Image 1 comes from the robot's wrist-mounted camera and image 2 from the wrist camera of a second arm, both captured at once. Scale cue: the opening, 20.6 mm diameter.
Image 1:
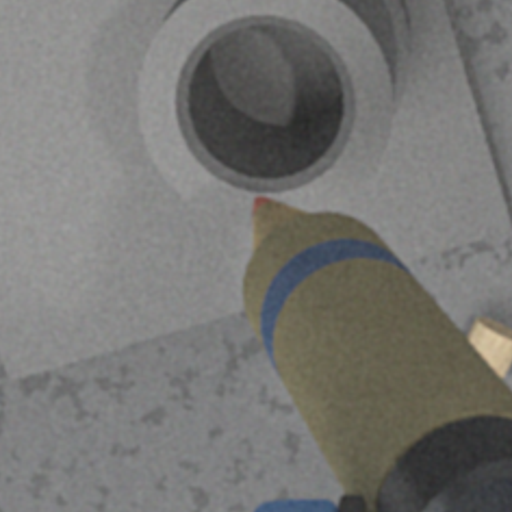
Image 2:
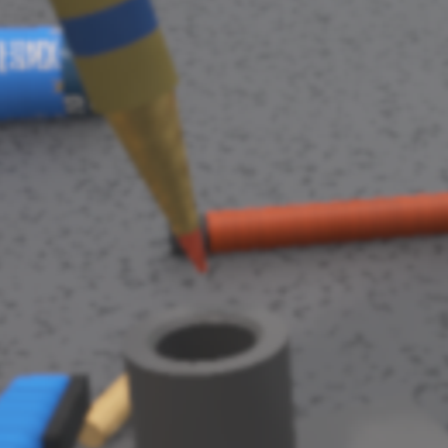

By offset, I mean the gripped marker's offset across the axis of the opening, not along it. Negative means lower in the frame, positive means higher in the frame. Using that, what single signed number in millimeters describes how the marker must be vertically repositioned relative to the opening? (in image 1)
+10 mm
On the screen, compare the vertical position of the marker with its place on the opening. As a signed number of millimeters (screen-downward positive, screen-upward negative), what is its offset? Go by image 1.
+10 mm
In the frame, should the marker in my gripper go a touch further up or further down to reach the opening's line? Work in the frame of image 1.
up
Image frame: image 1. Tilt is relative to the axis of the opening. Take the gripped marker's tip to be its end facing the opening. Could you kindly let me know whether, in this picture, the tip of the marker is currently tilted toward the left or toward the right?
The tip is tilted toward the left.
